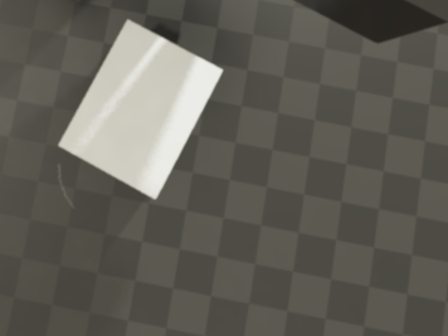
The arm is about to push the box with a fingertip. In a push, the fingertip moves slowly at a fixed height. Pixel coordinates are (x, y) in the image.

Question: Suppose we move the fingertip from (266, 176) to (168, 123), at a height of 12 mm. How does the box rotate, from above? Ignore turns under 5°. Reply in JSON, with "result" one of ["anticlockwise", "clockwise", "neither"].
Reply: {"result": "neither"}
